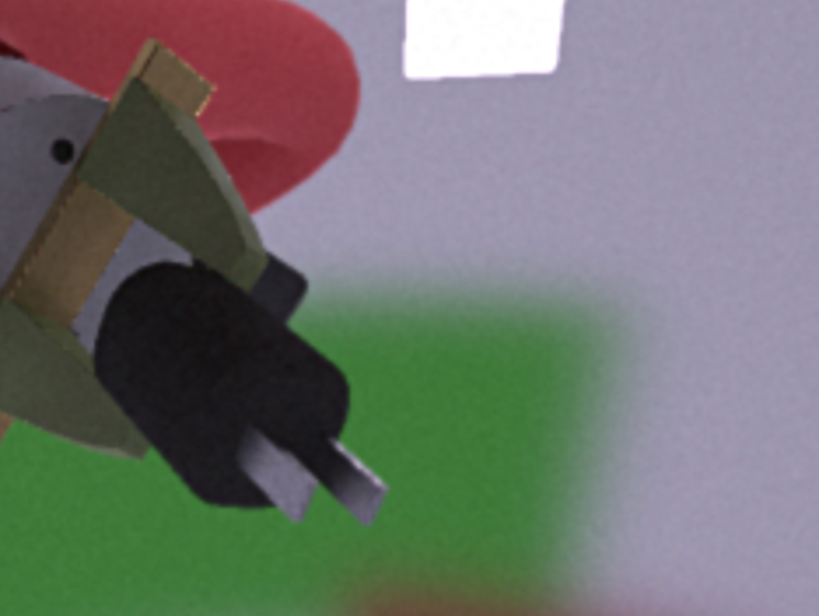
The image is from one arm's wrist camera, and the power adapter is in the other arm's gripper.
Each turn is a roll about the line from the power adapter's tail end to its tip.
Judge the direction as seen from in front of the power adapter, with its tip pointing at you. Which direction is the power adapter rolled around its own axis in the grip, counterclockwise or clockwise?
Counterclockwise
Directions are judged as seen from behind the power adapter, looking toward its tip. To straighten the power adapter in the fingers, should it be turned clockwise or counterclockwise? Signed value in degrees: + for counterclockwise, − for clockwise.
17
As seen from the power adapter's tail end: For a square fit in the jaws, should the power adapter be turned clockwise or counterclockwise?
Counterclockwise
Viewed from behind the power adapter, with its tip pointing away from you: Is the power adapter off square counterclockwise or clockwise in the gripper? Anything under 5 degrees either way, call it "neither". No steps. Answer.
Clockwise
